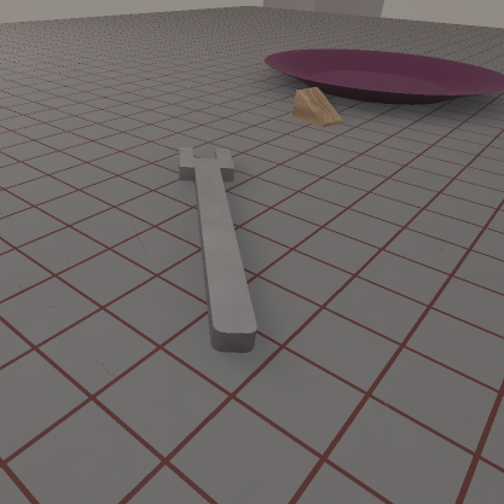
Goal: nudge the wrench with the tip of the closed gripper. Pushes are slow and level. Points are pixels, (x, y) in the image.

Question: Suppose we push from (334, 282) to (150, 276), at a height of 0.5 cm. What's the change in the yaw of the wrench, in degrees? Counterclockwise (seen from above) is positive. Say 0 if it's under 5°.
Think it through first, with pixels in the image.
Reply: In the image, it goes mostly left.
The center of mass is at (212, 209).
The push's line passes below the center of mass.
Pushing left, below the center of mass, turns it clockwise.
Answer: -25
